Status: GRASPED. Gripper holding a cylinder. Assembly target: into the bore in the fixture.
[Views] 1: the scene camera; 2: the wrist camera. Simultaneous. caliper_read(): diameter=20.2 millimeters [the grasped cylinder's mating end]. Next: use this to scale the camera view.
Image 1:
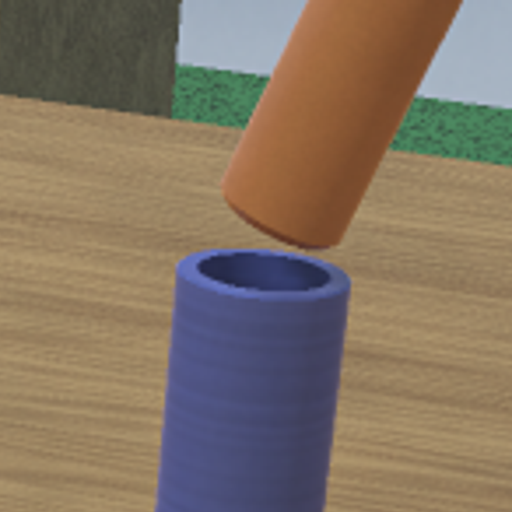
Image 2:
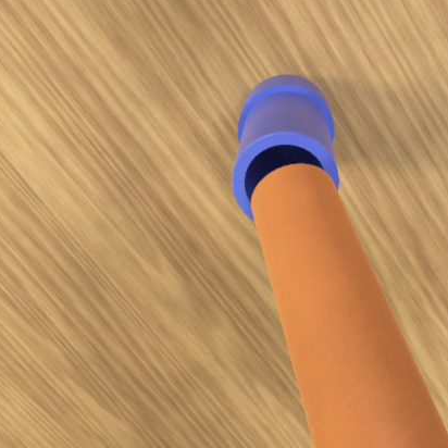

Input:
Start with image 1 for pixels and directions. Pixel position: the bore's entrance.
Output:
(264, 272)
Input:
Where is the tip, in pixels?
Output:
(275, 221)
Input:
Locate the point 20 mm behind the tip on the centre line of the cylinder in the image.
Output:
(336, 98)
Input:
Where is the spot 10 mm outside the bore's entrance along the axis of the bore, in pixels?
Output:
(271, 205)
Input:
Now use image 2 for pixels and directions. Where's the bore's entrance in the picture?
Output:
(285, 183)
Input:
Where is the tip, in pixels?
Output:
(291, 194)
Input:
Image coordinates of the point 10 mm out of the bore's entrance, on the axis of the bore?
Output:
(285, 199)
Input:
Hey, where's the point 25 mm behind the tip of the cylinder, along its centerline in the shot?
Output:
(319, 271)
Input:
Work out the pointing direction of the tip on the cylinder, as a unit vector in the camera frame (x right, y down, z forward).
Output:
[-0.18, -0.61, 0.77]
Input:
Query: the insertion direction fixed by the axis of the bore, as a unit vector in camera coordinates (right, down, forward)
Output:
[0.04, -0.38, 0.92]
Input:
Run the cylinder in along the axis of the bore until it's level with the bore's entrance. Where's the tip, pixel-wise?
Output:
(291, 182)
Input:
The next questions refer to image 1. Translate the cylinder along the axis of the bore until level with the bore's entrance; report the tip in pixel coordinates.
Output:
(270, 270)
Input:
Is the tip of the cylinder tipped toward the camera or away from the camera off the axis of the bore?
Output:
away
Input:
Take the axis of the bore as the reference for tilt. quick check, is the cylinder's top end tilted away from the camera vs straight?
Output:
no
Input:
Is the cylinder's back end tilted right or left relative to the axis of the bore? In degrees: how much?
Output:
20° right
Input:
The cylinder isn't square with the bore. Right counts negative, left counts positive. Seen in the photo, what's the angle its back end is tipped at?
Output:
-20°
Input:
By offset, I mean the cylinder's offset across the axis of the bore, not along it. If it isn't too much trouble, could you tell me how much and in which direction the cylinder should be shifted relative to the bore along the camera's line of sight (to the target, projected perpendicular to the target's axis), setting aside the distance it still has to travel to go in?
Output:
1.3 mm toward the camera
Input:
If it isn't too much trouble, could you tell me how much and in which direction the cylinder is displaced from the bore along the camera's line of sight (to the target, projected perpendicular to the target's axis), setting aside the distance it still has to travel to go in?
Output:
1.3 mm away from the camera
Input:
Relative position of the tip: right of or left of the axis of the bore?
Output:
right
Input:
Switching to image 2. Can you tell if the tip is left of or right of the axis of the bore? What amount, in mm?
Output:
1.6 mm right
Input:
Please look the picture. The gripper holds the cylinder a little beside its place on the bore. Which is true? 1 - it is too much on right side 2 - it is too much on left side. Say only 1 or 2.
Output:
1
